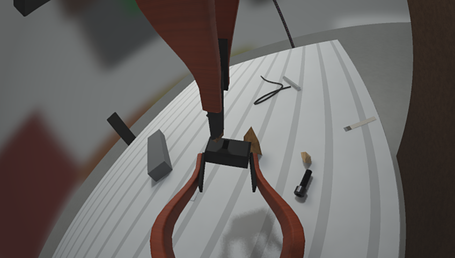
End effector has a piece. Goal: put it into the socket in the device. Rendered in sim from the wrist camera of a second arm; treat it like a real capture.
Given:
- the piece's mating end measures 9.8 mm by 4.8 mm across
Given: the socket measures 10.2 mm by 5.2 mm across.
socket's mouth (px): (225, 144)
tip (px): (218, 137)
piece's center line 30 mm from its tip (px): (216, 116)
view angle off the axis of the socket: 39 deg
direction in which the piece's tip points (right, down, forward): [-0.01, 0.56, 0.83]
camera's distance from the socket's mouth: 15.0 cm
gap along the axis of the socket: 8 mm
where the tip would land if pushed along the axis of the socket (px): (218, 143)

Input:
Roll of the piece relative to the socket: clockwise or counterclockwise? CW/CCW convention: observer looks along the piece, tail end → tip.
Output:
clockwise

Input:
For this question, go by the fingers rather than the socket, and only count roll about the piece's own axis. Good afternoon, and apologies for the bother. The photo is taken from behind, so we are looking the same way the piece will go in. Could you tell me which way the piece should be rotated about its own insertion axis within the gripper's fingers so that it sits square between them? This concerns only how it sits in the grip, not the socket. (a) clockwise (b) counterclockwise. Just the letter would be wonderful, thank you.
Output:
b

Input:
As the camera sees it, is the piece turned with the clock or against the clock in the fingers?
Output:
with

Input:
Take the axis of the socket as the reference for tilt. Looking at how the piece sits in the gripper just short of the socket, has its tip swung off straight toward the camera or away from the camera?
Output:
Its tip has swung 10° away from the camera.

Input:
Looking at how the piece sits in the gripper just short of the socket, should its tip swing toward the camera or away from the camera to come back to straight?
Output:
Its tip should swing 10° toward the camera.
